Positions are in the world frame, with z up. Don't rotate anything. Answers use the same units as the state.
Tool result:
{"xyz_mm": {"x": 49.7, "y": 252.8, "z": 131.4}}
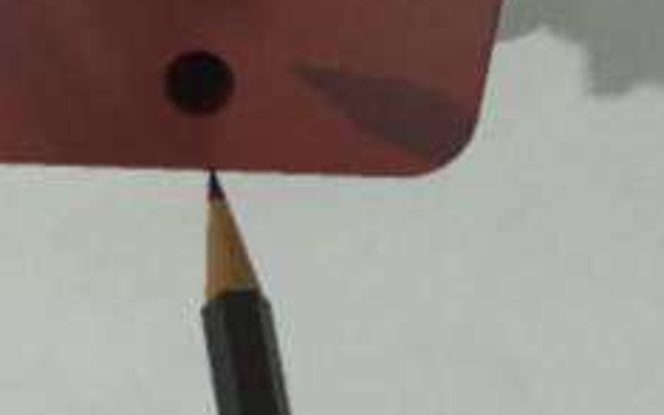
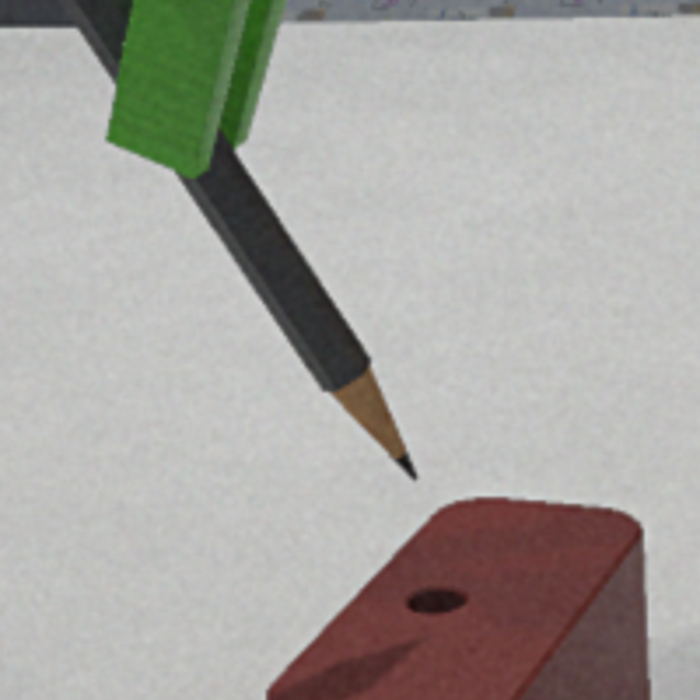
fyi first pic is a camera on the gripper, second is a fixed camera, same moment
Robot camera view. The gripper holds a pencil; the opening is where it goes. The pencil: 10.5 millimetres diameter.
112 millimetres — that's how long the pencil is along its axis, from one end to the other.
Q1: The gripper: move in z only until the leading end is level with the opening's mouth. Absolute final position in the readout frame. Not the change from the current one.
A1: {"x": 49.7, "y": 252.8, "z": 106.0}
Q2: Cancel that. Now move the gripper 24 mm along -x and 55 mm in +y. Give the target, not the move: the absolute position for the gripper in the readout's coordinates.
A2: {"x": 25.7, "y": 307.8, "z": 131.4}
